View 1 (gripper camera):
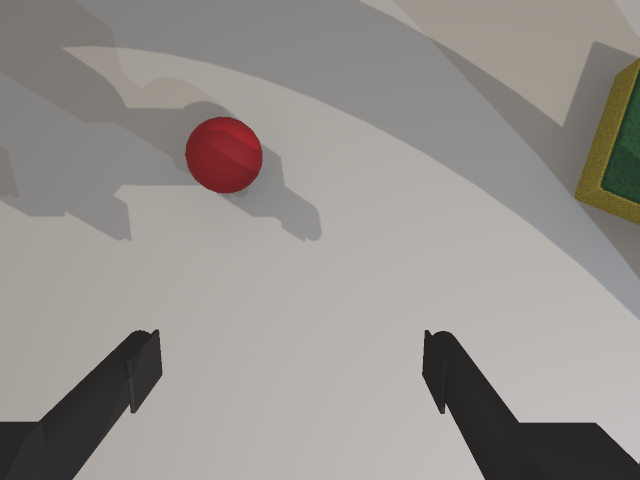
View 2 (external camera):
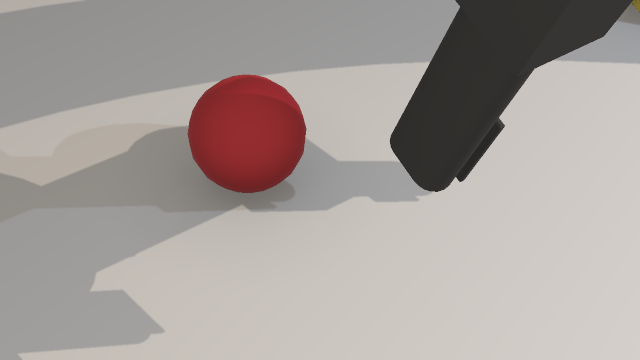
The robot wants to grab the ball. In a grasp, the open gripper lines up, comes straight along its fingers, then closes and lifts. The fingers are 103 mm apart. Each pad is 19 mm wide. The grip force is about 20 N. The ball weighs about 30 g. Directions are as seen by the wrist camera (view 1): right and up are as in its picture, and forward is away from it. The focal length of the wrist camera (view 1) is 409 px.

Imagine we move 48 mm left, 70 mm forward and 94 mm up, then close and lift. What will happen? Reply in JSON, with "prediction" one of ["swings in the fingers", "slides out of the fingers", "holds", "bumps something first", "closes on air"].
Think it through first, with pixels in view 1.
Open fingertips: (125, 150) and (307, 151)
Their height above the table: 41 mm
Way in: clear.
The fingers overlap it by 4 mm from their tips.
They meet a corner or a slope.
That's too steep for friction to hold.
Answer: {"prediction": "slides out of the fingers"}

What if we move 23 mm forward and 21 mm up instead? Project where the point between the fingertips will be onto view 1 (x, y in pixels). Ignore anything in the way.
(295, 292)

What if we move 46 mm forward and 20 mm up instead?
(298, 288)
